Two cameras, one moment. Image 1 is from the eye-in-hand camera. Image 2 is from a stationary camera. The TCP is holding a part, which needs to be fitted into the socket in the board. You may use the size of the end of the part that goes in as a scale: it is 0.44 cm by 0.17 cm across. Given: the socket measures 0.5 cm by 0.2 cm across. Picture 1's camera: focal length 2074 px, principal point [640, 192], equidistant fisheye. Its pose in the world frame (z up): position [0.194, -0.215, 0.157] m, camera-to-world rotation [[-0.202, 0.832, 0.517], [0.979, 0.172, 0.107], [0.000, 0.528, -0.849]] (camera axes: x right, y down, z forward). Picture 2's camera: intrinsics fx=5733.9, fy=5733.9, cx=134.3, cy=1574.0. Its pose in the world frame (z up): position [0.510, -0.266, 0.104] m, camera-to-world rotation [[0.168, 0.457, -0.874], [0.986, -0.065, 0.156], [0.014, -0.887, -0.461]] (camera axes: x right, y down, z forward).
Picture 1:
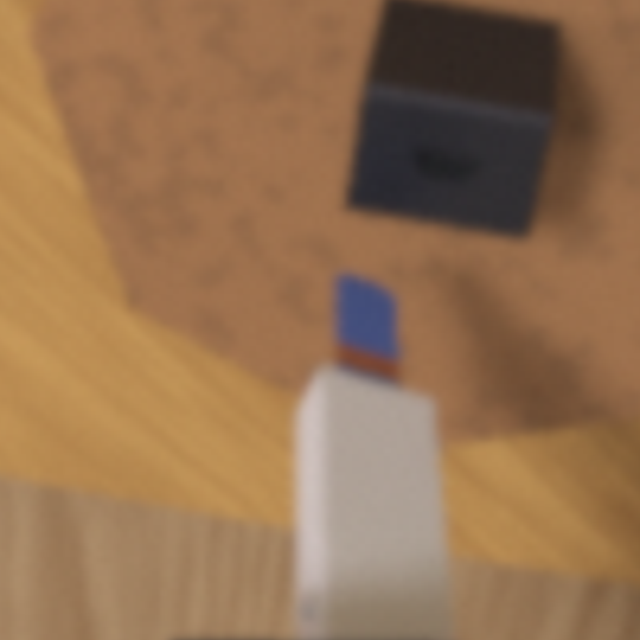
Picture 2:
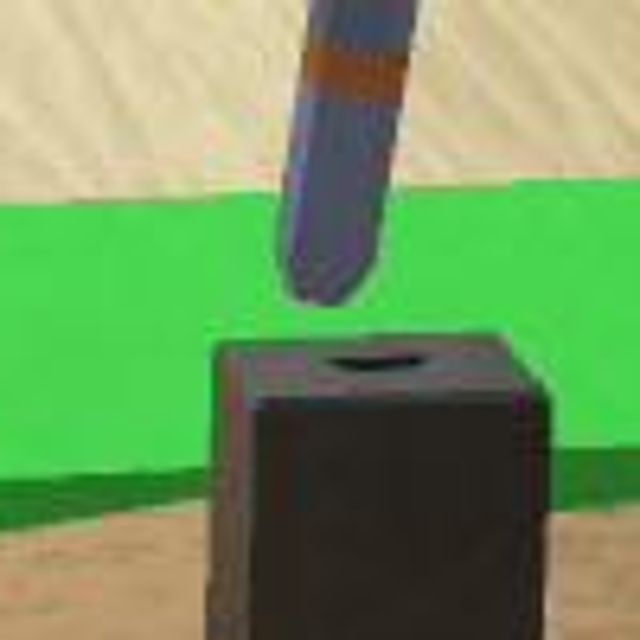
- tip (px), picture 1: [359, 283]
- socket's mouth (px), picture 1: [446, 167]
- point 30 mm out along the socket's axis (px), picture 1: [405, 442]
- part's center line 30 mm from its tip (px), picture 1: [373, 587]
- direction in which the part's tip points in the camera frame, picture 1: [-0.13, -0.54, 0.83]
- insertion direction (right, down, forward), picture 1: [0.00, -0.53, 0.85]
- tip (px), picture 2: [315, 302]
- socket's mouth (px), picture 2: [380, 363]
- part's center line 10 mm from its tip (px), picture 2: [354, 63]
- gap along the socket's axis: 0.0048 m
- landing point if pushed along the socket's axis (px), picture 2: [312, 414]
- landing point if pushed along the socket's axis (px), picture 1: [367, 244]
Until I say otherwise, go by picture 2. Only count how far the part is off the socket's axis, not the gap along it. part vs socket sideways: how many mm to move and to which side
2.9 mm, right
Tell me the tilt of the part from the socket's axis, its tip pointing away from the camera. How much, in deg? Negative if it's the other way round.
-2
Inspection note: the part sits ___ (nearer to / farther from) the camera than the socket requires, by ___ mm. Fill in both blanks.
Nearer to, 8.2 mm
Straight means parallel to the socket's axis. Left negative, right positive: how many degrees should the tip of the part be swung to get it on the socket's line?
8°
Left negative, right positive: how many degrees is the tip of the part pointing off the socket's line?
-8°
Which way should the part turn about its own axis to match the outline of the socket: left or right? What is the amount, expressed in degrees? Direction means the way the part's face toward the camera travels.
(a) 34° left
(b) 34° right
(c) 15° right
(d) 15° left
c
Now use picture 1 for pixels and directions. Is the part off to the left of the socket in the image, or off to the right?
It's off to the left.
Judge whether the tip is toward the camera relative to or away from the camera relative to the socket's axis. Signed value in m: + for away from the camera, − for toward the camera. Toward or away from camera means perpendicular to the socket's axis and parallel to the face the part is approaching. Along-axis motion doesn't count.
0.0074
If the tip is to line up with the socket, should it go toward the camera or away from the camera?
toward
